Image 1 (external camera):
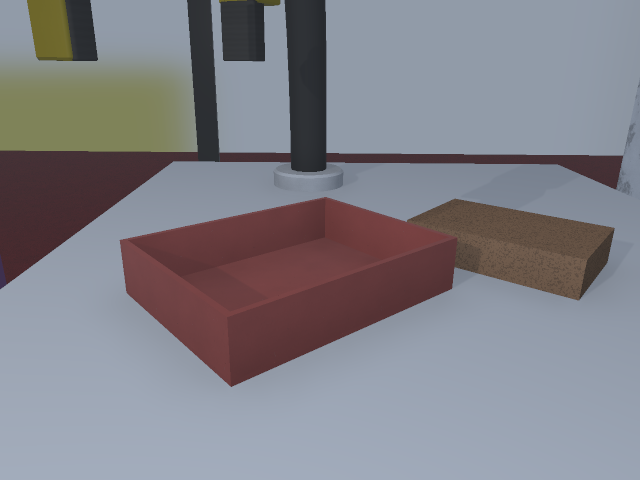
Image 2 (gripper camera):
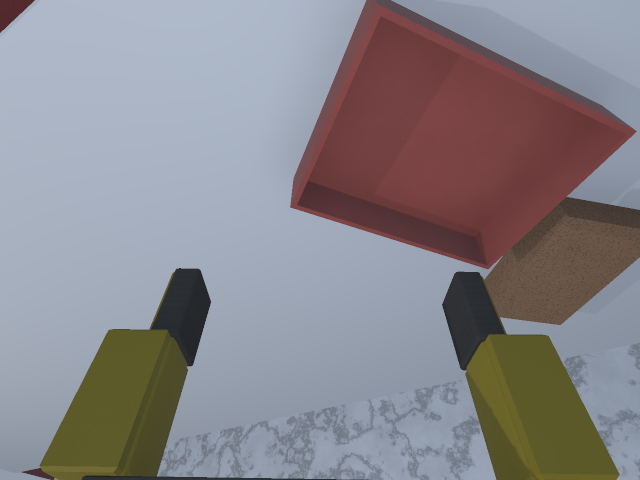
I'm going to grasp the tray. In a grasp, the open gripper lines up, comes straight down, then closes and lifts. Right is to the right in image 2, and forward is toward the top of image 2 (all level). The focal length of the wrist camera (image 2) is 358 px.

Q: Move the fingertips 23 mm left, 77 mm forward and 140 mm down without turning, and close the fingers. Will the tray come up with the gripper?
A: No

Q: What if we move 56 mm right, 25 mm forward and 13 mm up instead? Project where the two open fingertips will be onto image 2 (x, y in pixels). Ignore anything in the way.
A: (339, 271) and (634, 275)

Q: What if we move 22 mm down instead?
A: (216, 249) and (434, 252)

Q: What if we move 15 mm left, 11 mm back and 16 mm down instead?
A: (189, 275) and (403, 278)

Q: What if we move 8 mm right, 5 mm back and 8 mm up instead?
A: (222, 308) and (467, 312)

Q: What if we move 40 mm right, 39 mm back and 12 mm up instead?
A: (301, 358) and (517, 361)

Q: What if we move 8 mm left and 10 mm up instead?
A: (181, 305) and (434, 308)

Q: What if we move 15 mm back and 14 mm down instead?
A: (220, 283) and (432, 286)
